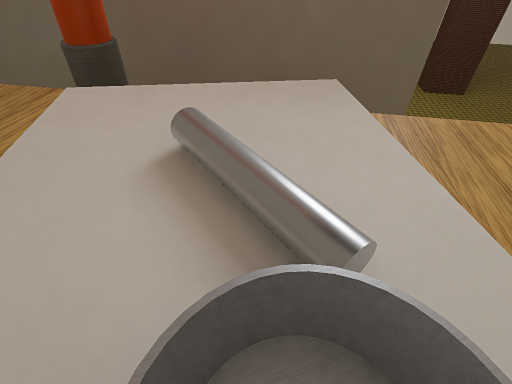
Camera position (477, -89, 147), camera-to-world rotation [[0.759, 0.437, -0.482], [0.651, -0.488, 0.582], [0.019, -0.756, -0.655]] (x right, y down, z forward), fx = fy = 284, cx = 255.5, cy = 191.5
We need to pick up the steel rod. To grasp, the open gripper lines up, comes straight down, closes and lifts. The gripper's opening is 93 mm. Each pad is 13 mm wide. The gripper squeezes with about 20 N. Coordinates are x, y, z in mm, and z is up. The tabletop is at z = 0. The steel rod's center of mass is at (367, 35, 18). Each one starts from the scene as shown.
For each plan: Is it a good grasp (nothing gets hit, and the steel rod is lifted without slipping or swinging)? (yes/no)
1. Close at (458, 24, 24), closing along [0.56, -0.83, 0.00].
no
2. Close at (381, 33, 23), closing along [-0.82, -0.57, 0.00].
no
